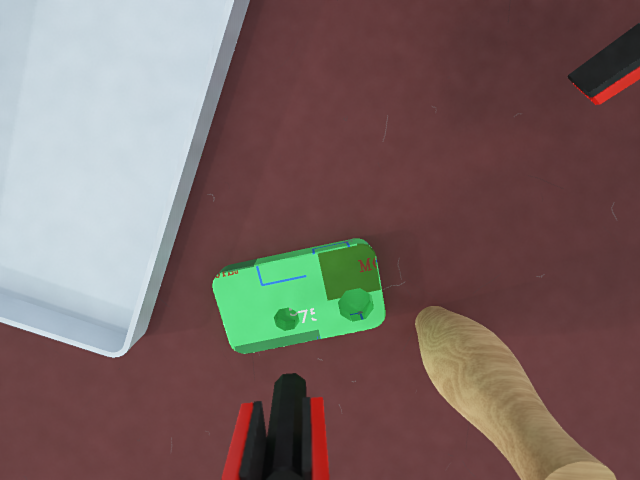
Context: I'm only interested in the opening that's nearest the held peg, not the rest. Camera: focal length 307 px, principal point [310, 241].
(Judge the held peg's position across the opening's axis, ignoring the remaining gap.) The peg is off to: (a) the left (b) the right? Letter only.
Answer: b
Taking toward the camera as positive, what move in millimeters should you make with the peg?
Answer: -1.2 mm
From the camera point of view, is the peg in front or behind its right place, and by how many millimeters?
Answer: In front, 1.2 mm
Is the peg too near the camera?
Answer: Yes
